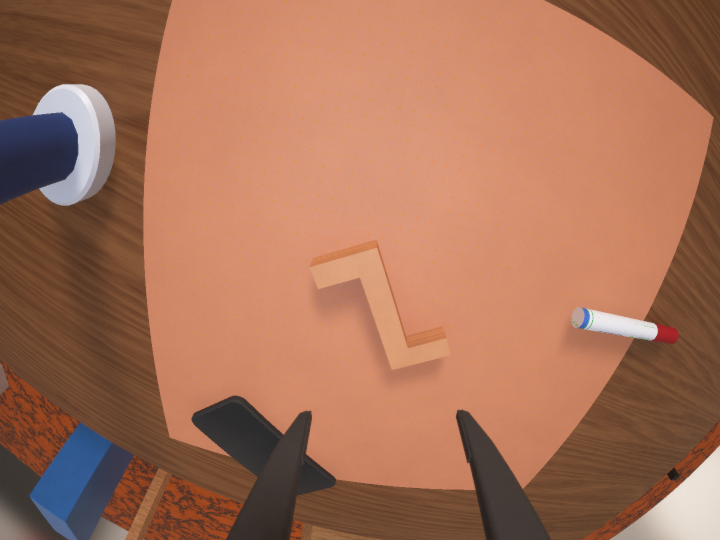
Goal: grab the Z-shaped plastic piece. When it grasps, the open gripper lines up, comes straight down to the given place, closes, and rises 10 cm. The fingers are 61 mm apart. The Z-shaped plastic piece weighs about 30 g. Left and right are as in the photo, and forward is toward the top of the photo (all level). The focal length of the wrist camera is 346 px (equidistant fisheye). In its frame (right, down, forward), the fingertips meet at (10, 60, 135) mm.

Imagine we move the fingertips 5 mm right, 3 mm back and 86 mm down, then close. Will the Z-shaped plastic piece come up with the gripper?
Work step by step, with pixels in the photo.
Open fingertips: (338, 316) and (435, 316)
Their height above the table: 18 mm
Way in: clear.
Between the pads: nothing. They close 3 mm short of it.
Answer: No
